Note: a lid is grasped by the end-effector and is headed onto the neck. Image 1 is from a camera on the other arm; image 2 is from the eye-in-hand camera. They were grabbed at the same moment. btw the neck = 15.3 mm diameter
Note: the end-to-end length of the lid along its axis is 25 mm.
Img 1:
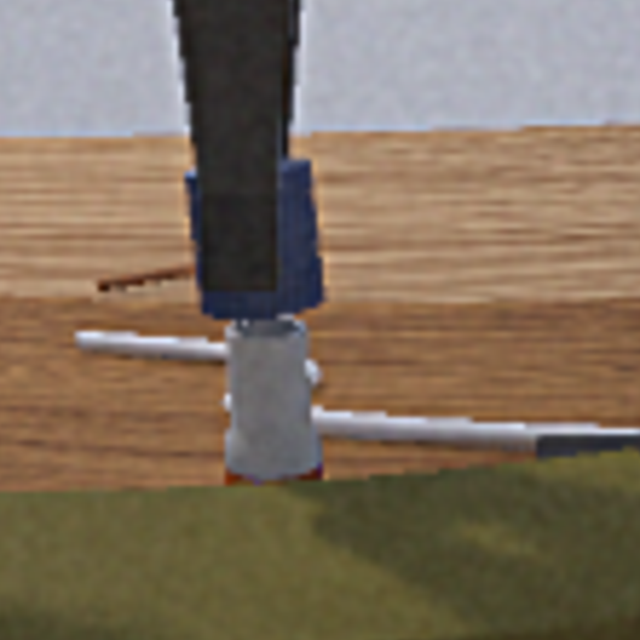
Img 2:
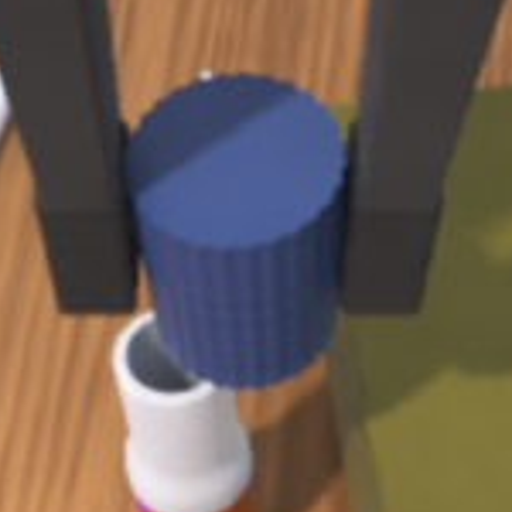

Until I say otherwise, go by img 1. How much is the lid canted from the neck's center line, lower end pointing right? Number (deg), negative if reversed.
+3.4
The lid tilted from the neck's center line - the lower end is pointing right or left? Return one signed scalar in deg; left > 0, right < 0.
-3.4
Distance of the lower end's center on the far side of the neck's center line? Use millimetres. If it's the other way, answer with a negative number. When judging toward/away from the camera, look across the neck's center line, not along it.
-10
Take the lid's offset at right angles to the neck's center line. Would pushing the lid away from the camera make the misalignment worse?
No
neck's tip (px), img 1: (266, 327)
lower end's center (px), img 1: (262, 304)
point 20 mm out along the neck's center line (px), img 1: (261, 224)
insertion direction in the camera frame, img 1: [0.04, 1.00, 0.03]
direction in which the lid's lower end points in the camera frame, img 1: [0.10, 0.99, 0.00]
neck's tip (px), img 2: (173, 353)
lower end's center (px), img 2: (246, 311)
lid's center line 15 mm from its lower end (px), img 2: (239, 226)
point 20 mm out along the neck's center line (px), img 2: (157, 240)
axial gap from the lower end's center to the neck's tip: 7 mm
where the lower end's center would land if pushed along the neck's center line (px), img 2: (247, 348)
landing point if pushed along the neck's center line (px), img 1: (264, 342)
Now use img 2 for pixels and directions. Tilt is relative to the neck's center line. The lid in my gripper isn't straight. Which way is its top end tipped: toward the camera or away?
Toward the camera.
